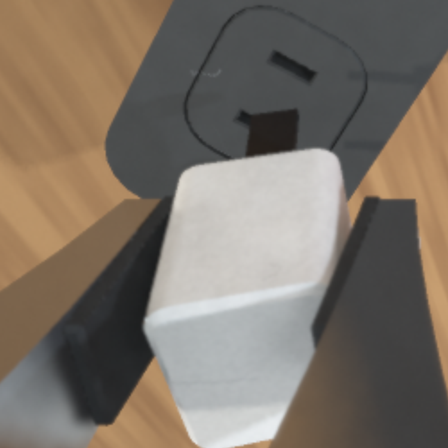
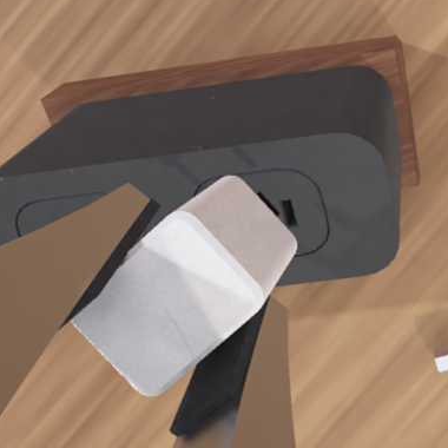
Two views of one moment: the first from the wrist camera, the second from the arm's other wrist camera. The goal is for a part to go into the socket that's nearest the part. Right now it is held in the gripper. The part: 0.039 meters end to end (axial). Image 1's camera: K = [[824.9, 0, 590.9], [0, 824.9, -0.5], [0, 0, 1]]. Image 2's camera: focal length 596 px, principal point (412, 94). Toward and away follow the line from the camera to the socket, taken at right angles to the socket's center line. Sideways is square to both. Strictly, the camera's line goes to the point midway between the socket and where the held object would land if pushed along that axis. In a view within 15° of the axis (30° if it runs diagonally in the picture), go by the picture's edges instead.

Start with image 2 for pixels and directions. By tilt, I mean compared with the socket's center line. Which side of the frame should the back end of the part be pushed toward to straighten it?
Right
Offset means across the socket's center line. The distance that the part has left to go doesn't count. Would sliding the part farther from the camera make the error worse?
No
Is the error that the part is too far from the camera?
No
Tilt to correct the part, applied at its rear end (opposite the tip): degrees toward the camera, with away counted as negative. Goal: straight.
-14°
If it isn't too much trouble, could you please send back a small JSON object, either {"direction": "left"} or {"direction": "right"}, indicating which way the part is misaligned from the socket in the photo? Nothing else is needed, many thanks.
{"direction": "left"}
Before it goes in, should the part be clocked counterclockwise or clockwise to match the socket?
clockwise
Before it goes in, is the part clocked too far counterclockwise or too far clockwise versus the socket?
counterclockwise
